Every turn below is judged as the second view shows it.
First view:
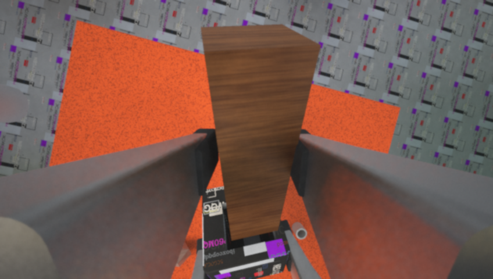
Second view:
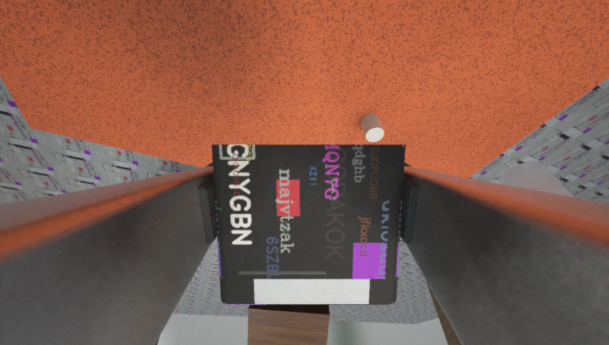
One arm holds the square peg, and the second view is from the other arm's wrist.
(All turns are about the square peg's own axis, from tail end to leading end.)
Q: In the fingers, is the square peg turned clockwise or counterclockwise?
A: Clockwise
